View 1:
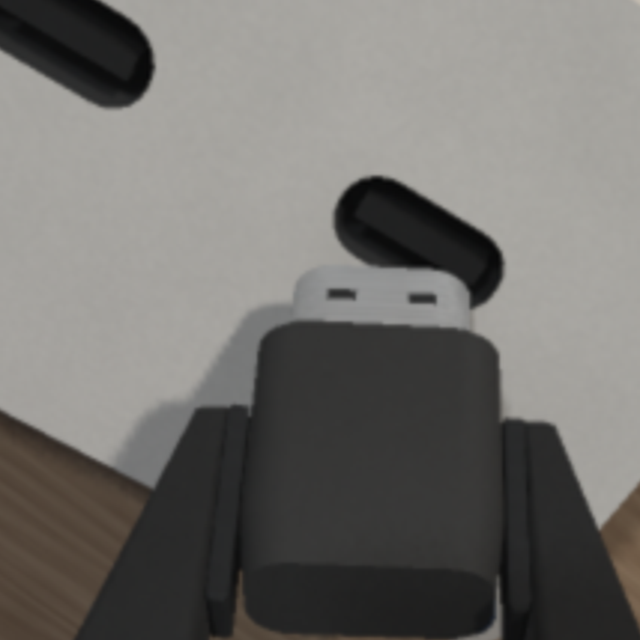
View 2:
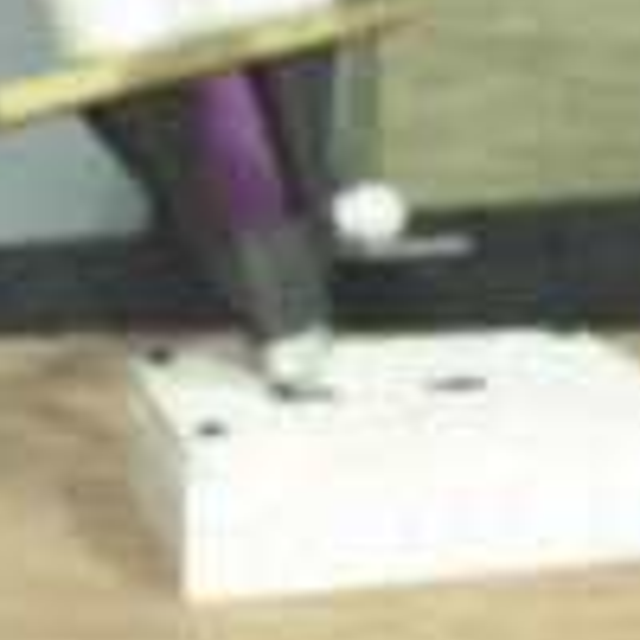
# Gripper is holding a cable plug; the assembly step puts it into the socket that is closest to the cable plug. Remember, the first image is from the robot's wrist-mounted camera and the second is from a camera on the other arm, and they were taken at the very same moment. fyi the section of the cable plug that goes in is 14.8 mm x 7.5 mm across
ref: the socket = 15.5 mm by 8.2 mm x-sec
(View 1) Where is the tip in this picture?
(382, 297)
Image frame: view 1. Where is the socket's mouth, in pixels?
(419, 245)
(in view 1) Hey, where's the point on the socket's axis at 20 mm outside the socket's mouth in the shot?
(384, 360)
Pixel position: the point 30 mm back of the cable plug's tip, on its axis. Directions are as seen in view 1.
(369, 592)
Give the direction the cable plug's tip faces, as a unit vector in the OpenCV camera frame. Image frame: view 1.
[-0.01, -0.81, 0.59]
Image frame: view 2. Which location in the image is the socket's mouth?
(304, 395)
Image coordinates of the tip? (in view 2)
(302, 370)
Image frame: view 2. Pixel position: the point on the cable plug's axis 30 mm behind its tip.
(261, 231)
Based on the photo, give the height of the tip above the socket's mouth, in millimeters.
4.0 mm
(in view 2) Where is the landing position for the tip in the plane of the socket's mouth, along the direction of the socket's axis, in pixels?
(302, 389)
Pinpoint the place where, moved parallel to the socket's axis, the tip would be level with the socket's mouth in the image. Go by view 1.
(389, 277)
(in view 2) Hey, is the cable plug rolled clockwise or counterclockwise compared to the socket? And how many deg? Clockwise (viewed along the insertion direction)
counterclockwise, 26°
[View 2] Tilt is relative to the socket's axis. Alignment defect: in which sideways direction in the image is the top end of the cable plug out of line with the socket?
Left
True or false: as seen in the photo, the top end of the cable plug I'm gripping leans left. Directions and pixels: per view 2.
True
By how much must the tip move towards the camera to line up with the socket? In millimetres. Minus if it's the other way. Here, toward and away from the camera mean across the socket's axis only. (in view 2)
4.1
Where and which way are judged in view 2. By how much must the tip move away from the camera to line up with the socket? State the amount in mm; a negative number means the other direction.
-4.1
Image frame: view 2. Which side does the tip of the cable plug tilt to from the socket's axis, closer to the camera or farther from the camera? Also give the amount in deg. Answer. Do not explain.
closer, 8°
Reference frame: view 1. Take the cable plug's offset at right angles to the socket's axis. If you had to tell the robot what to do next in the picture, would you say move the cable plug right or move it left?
I'd say move it right.
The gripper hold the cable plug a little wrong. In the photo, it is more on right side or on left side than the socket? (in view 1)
Left side
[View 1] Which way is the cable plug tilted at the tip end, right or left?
Left
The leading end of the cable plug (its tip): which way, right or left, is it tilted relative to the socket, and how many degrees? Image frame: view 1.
Left, 11°
